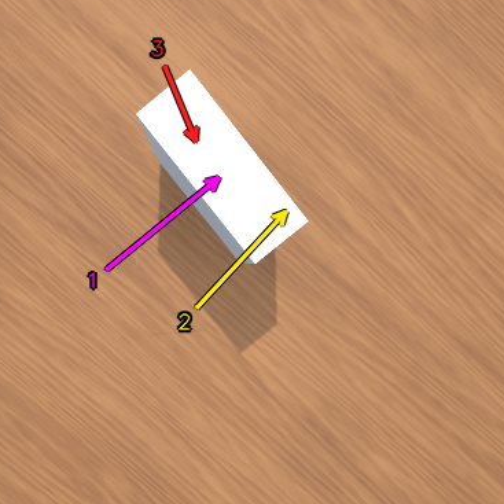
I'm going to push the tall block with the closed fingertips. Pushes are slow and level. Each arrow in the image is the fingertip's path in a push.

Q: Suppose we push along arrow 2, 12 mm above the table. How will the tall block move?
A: It slides, and turns counterclockwise by about 45° (seen from above).
